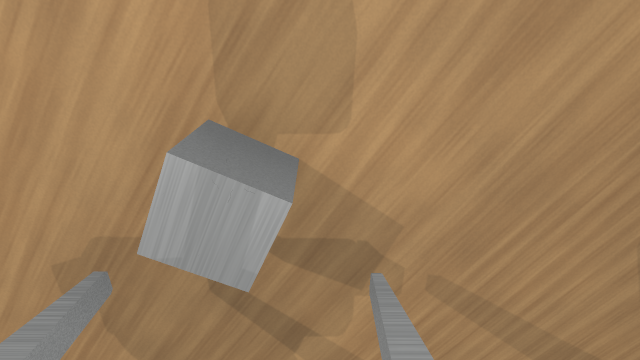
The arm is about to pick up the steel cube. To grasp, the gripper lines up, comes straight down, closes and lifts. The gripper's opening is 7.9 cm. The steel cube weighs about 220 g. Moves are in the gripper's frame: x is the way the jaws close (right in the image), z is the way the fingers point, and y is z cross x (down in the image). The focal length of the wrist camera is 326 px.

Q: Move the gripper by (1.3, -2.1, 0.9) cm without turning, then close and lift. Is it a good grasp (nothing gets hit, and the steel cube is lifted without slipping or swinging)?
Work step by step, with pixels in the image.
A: Open fingertips: (155, 206) and (414, 208)
Their height above the table: 1.2 cm
Way in: clear.
The fingers overlap it by 1.8 cm from their tips.
Width at the pads: 3.1 cm
Once gripped, the pads press on it about 5° from head-on.
Weight: about 220 g
Center of mass: (227, 200), 0.4 cm horizontally from the middle of where it's gripped
The pads can hold that.
Answer: Yes
